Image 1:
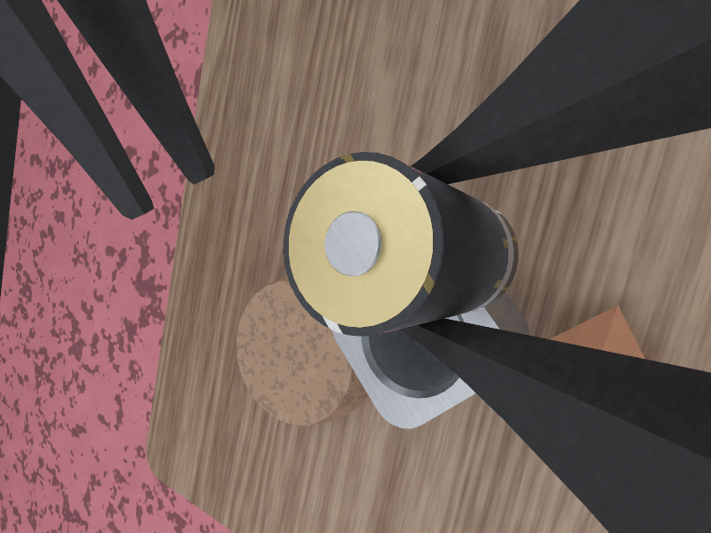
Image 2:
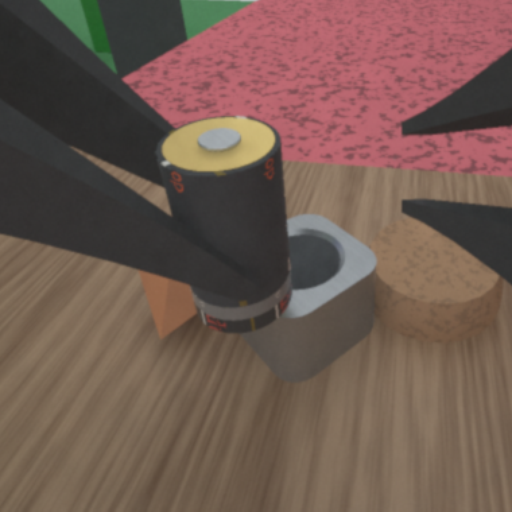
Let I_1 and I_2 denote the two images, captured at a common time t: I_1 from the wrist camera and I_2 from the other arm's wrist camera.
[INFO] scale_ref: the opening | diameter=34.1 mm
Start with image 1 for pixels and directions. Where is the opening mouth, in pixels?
[411, 340]

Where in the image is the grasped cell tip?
[460, 255]

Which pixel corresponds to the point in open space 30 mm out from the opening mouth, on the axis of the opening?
[369, 358]

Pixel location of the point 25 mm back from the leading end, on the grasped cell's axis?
[428, 252]

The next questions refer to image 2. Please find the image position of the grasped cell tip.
[244, 294]

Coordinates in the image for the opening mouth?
[299, 256]

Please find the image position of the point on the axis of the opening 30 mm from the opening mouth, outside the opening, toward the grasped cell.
[295, 196]

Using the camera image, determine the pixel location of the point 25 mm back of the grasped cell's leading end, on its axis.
[236, 240]

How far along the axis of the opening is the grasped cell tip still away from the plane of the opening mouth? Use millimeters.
9 mm

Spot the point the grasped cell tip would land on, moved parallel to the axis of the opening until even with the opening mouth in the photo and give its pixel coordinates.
[247, 312]

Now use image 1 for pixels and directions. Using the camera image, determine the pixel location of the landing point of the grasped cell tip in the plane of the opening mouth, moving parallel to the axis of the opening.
[468, 255]

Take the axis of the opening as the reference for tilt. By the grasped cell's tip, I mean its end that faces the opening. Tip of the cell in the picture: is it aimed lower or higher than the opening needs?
lower

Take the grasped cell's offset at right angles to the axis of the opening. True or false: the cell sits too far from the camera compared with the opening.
False

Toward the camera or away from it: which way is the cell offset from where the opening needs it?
Toward

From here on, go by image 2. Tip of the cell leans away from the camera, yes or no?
Yes

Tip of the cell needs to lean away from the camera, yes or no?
No
